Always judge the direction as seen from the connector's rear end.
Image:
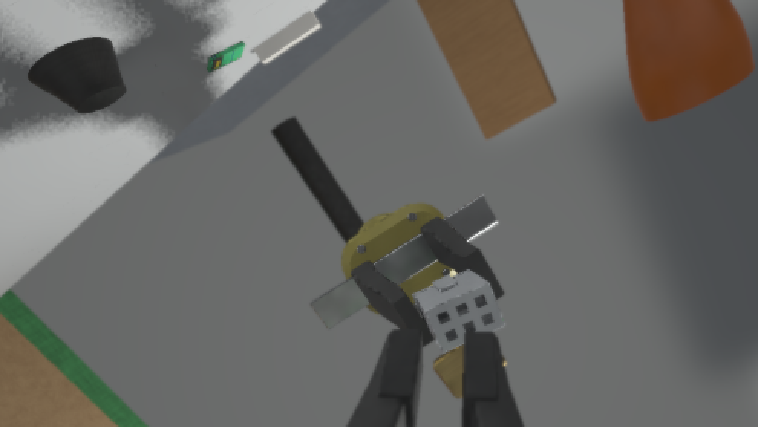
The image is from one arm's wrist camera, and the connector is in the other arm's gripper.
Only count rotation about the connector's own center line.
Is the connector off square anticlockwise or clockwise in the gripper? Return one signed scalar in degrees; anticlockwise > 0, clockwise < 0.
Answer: 9
